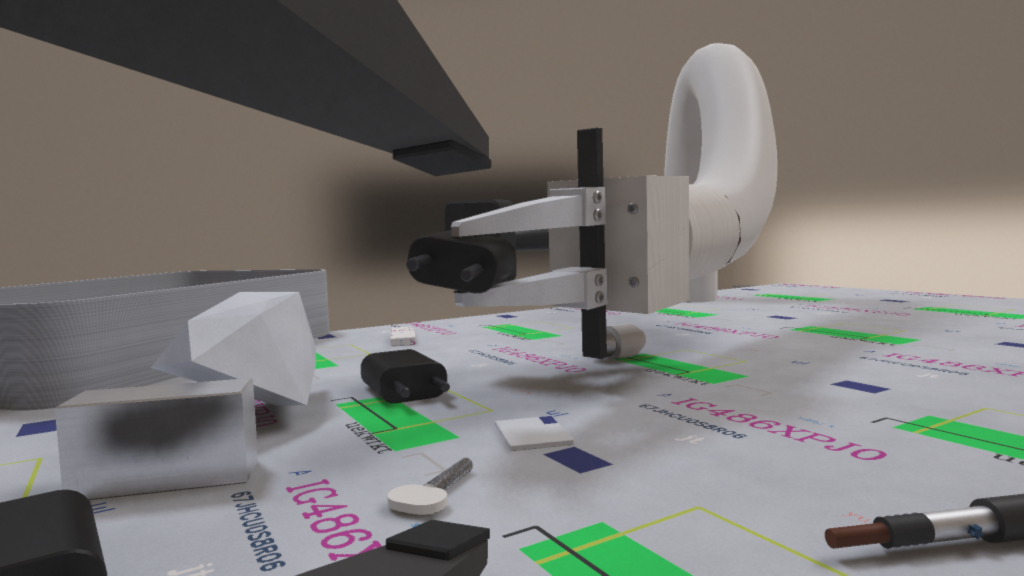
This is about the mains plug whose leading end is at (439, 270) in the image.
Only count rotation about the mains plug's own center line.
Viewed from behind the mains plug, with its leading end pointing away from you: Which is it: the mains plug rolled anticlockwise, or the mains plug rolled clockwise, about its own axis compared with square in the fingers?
anticlockwise
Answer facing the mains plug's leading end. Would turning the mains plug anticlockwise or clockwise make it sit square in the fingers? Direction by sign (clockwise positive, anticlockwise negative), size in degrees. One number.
-12
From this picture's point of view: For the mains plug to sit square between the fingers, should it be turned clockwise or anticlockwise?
anticlockwise
